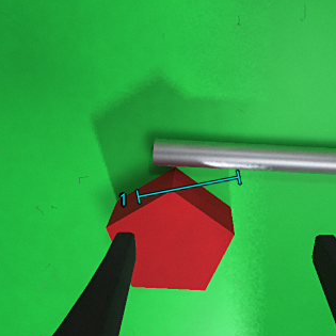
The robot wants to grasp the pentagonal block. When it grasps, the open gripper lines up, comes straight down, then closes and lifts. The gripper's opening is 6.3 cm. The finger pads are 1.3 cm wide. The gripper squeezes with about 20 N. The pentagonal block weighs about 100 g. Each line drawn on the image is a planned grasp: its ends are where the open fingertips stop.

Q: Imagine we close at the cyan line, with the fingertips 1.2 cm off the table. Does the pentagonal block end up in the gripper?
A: No
